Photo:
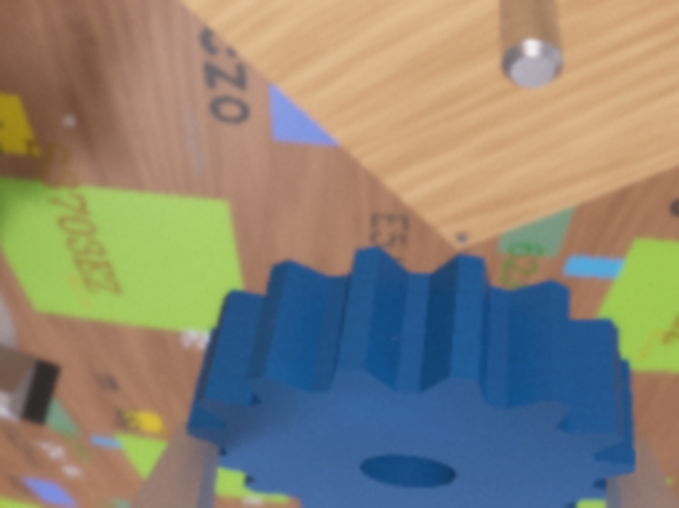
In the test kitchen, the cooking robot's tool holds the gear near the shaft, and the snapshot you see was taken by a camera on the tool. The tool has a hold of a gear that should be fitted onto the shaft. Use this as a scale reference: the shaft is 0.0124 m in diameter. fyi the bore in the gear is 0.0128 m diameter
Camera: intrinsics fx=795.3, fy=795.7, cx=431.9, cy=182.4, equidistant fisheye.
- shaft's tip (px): [532, 71]
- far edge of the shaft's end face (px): [531, 87]
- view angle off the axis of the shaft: 41.8 degrees
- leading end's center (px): [418, 370]
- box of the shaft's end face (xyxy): [511, 55, 554, 87]
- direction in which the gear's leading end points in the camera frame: [0.08, -0.75, 0.65]
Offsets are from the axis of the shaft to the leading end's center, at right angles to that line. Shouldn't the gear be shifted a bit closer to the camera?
No
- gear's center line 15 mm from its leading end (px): [408, 469]
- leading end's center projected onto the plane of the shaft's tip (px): [436, 64]
